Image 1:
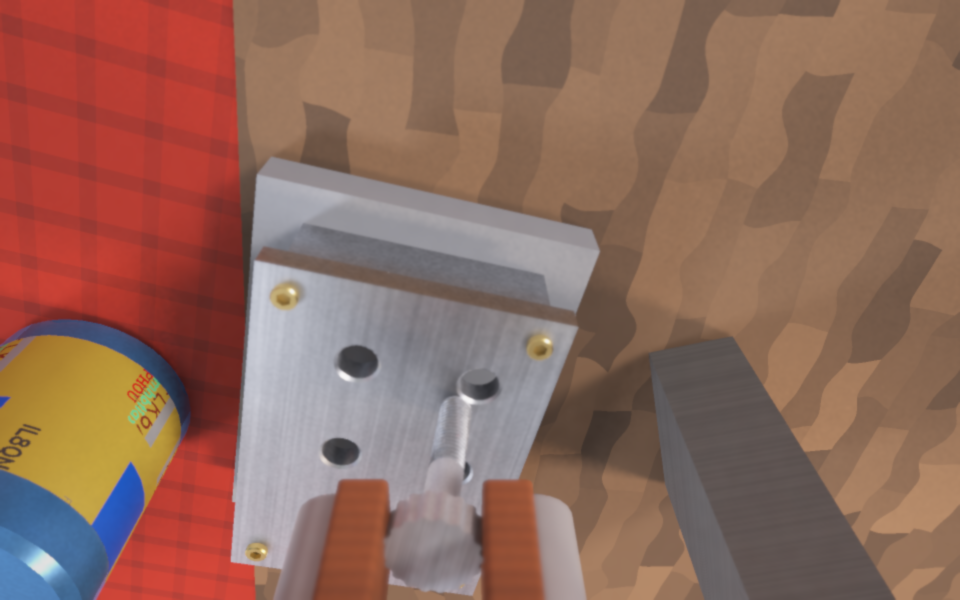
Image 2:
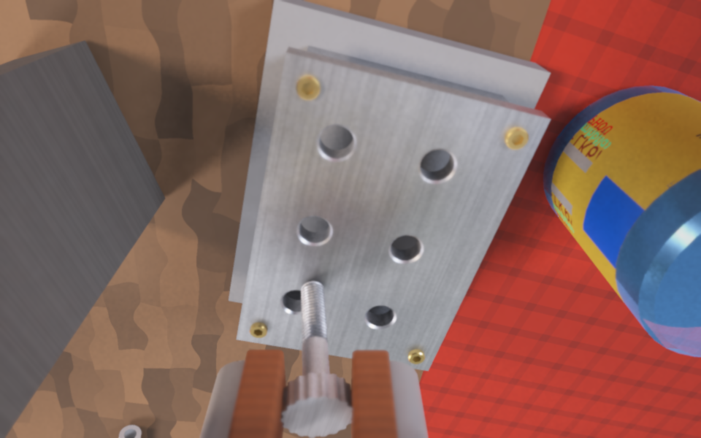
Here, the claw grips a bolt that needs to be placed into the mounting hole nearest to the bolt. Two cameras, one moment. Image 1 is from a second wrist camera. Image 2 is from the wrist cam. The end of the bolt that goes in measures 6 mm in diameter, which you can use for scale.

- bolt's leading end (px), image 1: (456, 408)
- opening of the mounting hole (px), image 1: (479, 386)
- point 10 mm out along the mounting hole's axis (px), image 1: (480, 423)
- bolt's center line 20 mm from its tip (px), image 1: (444, 481)
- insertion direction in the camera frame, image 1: [-0.02, -0.52, 0.86]
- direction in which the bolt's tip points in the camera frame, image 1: [0.06, -0.44, 0.90]
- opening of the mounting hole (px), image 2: (296, 302)
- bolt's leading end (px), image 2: (312, 289)
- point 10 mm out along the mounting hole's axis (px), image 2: (293, 329)
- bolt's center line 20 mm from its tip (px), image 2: (315, 353)
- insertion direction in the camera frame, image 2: [-0.02, -0.52, 0.86]
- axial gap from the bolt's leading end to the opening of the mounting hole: 0.5 mm
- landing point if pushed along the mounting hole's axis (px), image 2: (312, 288)
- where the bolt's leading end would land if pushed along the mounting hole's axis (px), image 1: (456, 406)

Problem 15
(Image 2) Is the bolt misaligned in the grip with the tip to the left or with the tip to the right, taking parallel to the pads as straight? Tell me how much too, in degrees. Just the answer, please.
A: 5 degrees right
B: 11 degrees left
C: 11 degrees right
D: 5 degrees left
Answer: D

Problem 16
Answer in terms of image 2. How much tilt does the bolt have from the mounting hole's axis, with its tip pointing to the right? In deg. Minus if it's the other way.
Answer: -5

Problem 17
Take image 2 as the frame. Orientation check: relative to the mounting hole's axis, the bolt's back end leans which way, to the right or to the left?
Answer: right

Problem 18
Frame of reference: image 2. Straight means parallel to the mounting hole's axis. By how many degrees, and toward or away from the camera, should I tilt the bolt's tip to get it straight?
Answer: 5 degrees, away from the camera.

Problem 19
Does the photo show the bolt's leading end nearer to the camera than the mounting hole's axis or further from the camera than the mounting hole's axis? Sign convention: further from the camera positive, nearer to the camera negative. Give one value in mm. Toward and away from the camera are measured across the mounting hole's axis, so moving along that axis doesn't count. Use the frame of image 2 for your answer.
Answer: -5.4

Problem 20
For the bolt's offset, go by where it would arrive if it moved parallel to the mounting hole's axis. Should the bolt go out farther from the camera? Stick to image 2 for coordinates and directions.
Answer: Yes

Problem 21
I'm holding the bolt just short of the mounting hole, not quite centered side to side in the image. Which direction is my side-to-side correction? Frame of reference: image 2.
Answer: Leftward.

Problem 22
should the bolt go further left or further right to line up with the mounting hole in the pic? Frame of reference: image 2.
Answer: further left
